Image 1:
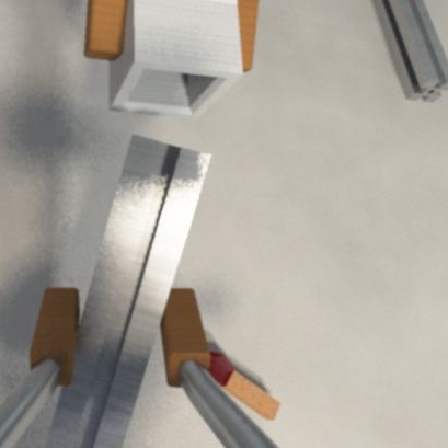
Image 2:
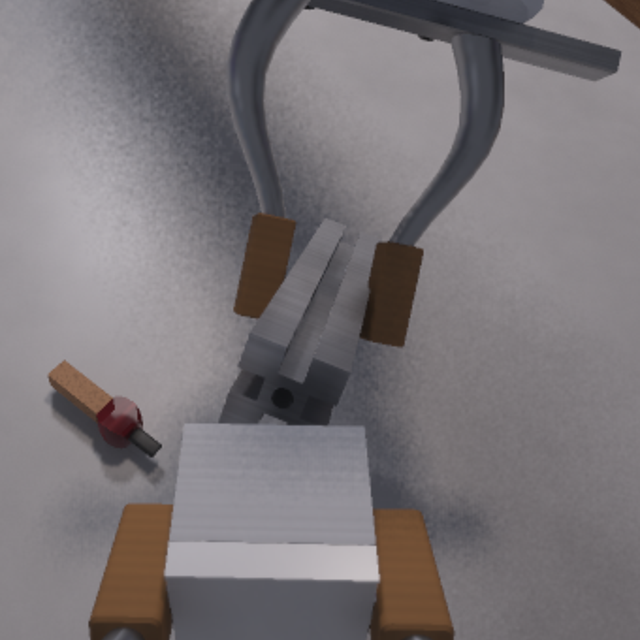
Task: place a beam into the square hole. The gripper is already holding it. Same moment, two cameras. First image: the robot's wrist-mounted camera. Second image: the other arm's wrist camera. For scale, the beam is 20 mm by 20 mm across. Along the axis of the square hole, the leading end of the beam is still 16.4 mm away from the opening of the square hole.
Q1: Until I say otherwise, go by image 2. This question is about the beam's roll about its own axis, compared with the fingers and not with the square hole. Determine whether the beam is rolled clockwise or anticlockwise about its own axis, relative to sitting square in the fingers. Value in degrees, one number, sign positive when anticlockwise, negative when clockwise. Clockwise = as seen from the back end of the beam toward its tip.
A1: +5
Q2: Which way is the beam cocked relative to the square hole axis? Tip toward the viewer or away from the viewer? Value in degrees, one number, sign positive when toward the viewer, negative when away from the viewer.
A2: +25
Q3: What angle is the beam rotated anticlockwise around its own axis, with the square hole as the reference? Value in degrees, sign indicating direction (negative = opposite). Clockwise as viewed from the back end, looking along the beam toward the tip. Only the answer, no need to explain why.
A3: +16
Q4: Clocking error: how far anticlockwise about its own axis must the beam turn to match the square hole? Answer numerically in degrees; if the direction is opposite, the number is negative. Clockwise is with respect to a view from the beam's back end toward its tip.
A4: -16
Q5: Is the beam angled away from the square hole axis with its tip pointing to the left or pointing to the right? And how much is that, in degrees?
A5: left, 10 degrees
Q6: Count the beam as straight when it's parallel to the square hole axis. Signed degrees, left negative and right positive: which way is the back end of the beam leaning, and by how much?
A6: +10°
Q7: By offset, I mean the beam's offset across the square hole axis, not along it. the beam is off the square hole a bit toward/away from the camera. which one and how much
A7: toward, 2.2 mm
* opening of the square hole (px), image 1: [170, 93]
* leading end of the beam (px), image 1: [169, 144]
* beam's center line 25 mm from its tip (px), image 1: [144, 232]
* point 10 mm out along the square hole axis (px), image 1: [171, 126]
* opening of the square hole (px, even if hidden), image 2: [273, 478]
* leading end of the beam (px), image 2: [282, 398]
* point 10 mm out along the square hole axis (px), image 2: [274, 432]
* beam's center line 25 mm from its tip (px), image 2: [302, 351]
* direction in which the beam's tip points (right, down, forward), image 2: [-0.20, 0.29, -0.94]
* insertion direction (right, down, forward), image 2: [-0.02, 0.66, -0.75]
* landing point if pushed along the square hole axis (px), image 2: [281, 470]
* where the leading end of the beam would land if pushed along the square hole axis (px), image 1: [168, 89]
